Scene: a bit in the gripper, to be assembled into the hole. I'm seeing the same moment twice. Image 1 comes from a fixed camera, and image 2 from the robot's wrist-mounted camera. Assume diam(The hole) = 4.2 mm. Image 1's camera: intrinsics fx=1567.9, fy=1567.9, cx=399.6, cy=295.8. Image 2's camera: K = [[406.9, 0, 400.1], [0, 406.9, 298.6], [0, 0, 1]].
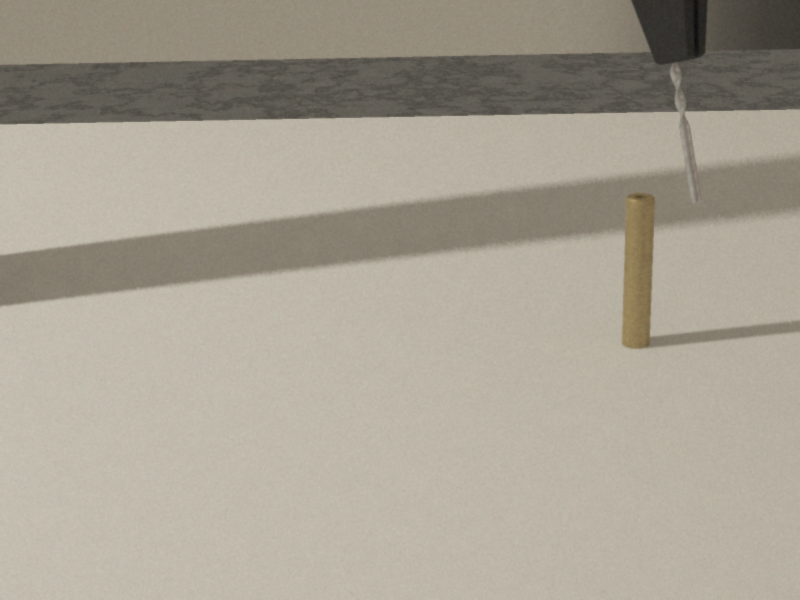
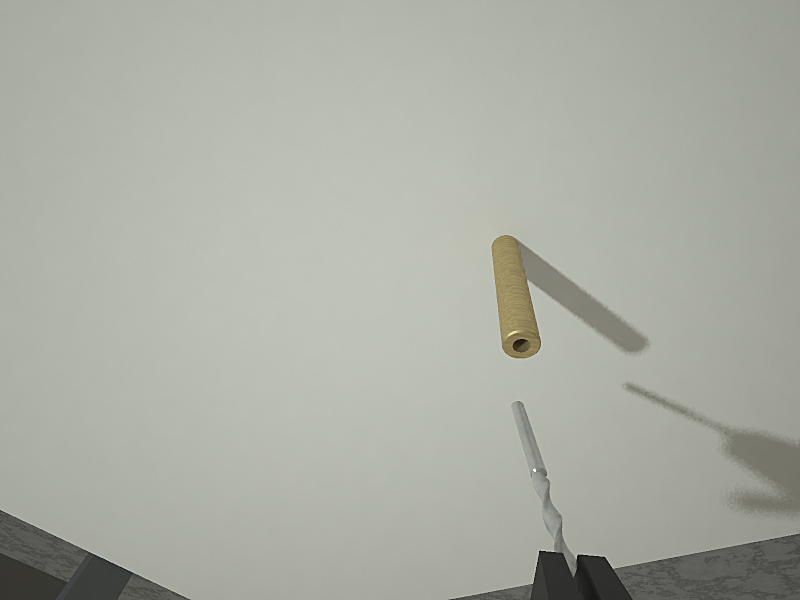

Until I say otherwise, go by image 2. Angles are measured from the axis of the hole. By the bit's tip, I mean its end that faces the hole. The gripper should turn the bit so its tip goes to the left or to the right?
So the tip goes to the right.

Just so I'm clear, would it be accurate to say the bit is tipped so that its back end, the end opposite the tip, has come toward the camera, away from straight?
Yes

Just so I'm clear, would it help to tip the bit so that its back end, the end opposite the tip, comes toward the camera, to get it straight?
No

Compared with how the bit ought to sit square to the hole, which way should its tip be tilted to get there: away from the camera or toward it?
Toward it

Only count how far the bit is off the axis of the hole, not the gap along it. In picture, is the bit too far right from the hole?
No

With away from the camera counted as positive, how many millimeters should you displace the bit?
-19.4 mm

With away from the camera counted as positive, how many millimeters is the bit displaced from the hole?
19.4 mm

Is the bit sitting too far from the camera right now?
Yes
